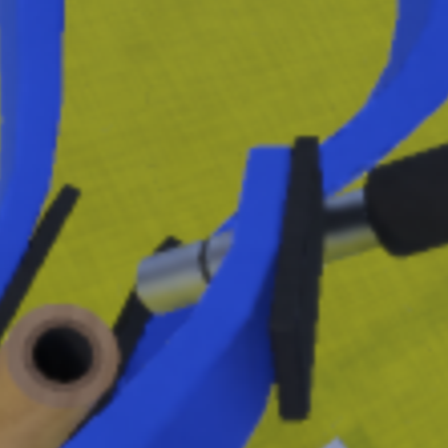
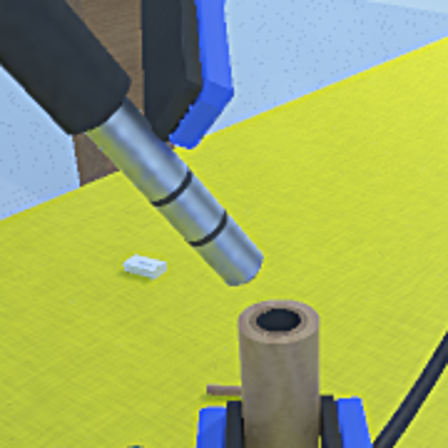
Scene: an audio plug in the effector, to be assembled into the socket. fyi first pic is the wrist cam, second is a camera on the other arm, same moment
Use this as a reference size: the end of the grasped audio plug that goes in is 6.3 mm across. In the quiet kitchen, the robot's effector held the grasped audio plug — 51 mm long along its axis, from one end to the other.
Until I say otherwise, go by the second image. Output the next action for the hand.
Tilt the audio plug's tail end 32° right and 11° away from the camera, pivoting on its leading end. Shift the audio plug 4 mm right and 5 mm away from the camera. Then guide it straight in.
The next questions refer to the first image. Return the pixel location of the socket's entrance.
(63, 354)
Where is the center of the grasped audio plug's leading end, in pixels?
(148, 287)
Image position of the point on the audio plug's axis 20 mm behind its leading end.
(305, 238)
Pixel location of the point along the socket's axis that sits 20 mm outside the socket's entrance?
(118, 278)
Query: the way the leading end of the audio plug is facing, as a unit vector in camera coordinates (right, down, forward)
[-0.89, 0.31, 0.33]
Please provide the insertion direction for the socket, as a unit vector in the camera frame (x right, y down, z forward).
[-0.50, 0.54, 0.68]
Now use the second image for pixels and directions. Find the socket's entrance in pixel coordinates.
(278, 320)
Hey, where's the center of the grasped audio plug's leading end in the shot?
(247, 272)
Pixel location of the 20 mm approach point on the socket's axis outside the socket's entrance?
(274, 195)
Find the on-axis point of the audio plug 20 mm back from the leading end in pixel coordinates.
(153, 167)
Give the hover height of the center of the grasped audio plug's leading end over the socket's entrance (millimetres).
11
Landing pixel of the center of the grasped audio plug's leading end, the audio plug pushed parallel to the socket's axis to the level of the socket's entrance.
(251, 342)
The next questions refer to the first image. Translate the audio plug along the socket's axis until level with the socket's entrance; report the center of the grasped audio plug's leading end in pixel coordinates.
(116, 329)
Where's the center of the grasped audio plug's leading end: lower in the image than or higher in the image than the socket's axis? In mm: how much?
4 mm higher
